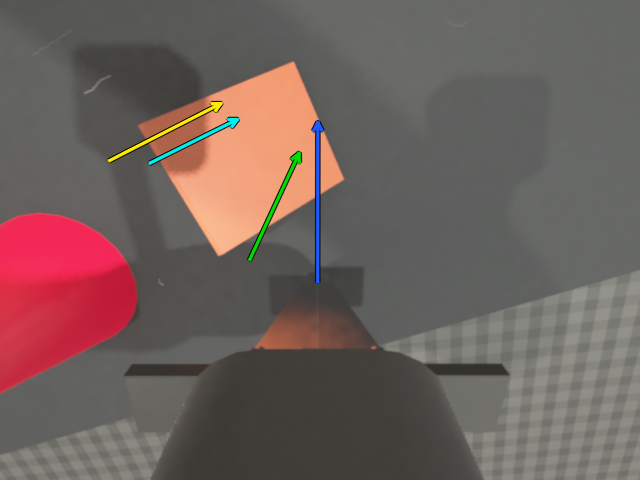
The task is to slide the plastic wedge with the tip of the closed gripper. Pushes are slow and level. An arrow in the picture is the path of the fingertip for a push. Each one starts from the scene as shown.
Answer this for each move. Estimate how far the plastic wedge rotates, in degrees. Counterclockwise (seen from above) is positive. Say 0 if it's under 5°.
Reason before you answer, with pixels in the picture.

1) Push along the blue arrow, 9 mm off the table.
Center of mass: [243, 162]
Path: [317, 282] to [317, 122]
Looking along the push, its line passes 33 mm right of the center of mass.
Pushing on the right turns it counterclockwise.
Answer: 40

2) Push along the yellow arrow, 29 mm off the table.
Center of mass: [243, 162]
Path: [109, 160] to [220, 103]
Looking along the push, its line passes 23 mm left of the center of mass.
Pushing on the left turns it clockwise.
Answer: -45

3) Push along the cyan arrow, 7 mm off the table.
Center of mass: [243, 162]
Path: [149, 163] to [237, 119]
Looking along the push, its line passes 17 mm left of the center of mass.
Pushing on the left turns it clockwise.
Answer: -45
